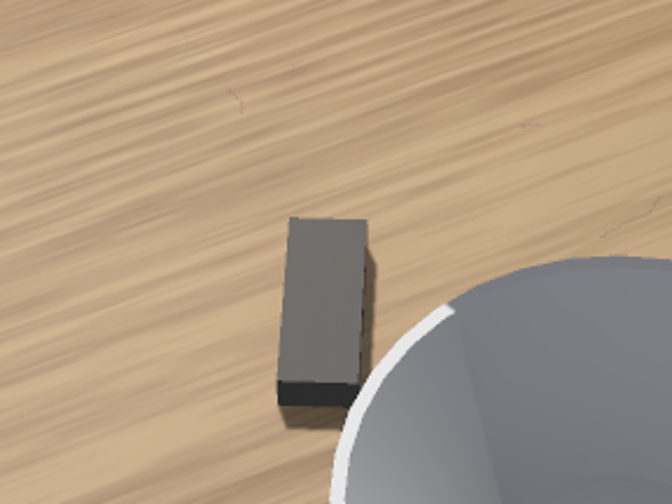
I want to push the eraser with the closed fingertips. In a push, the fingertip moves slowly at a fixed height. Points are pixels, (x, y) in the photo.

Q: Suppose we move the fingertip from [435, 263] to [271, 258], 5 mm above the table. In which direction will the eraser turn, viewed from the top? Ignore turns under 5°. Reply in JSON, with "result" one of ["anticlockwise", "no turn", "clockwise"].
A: {"result": "anticlockwise"}
